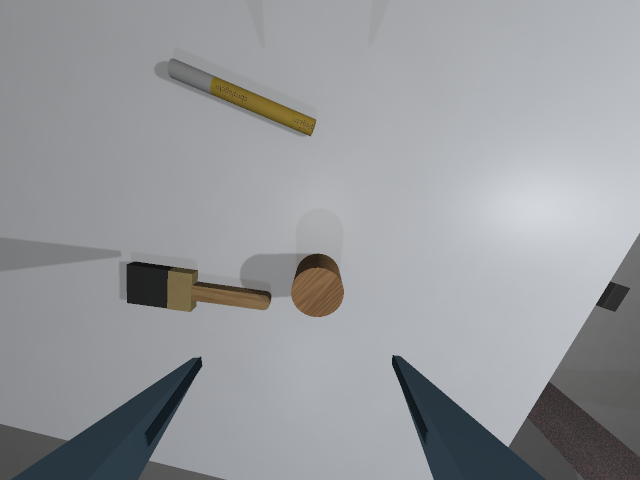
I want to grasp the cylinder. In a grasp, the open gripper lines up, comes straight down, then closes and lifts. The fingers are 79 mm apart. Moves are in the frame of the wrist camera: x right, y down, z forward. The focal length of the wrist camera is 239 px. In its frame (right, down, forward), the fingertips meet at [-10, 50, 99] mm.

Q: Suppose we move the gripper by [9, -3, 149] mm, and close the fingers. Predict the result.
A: It's held firmly, and lifts cleanly.
